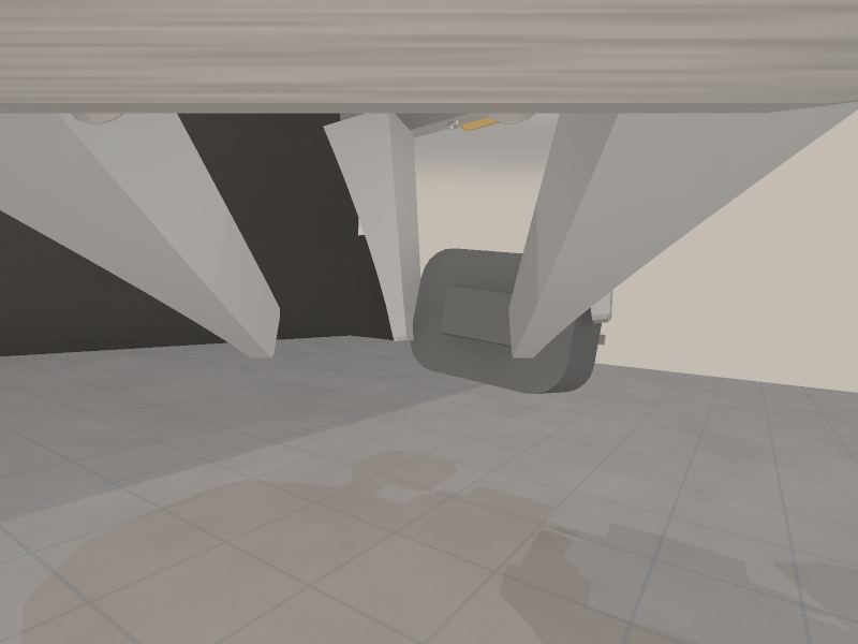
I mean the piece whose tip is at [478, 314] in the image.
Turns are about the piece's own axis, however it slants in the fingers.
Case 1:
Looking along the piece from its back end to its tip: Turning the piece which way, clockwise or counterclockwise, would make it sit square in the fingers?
Clockwise
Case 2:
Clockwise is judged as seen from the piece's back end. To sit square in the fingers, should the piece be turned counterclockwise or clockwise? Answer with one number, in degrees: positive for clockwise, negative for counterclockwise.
16
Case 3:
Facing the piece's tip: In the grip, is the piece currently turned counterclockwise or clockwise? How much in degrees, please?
Clockwise, 16°
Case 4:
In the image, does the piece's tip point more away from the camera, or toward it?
Toward
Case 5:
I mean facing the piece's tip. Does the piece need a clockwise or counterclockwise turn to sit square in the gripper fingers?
Counterclockwise
